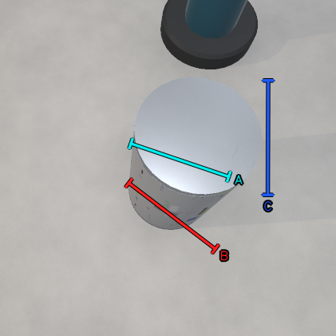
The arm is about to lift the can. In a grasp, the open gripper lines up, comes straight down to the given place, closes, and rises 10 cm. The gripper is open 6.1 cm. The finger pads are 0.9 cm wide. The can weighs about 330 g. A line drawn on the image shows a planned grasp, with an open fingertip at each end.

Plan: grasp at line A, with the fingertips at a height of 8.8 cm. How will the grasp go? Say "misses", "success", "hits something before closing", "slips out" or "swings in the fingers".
hits something before closing
